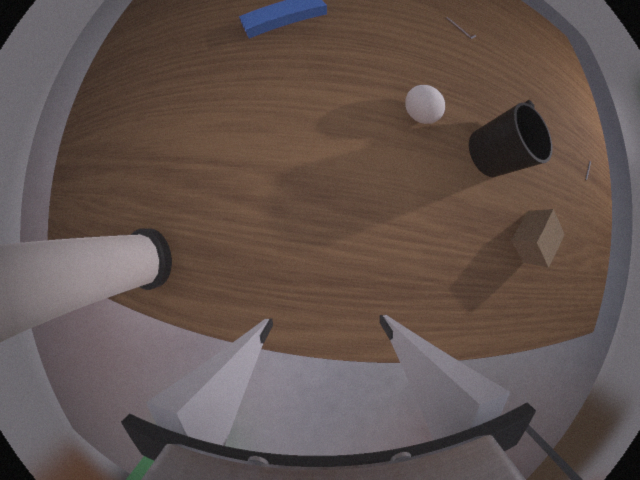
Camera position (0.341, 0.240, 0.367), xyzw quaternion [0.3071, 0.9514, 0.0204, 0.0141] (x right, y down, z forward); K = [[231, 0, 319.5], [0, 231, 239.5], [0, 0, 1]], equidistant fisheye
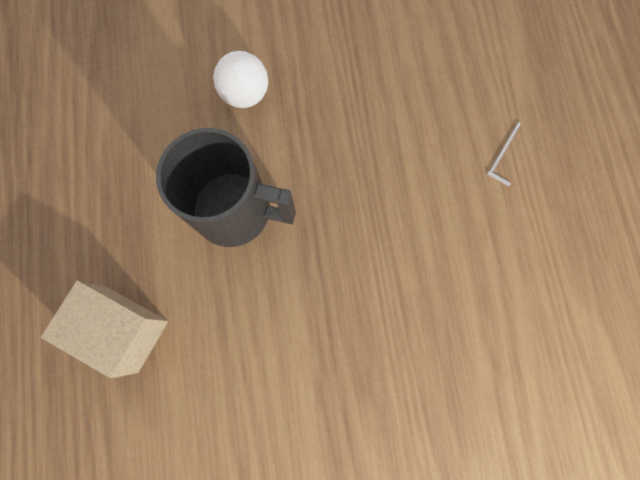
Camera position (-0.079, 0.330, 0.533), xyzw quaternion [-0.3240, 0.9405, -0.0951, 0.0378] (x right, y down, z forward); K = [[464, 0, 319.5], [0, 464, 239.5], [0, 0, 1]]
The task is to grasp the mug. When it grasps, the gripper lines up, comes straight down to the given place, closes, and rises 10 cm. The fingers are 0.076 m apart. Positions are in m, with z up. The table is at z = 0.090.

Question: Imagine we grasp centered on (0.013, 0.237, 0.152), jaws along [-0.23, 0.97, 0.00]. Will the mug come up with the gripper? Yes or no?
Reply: No
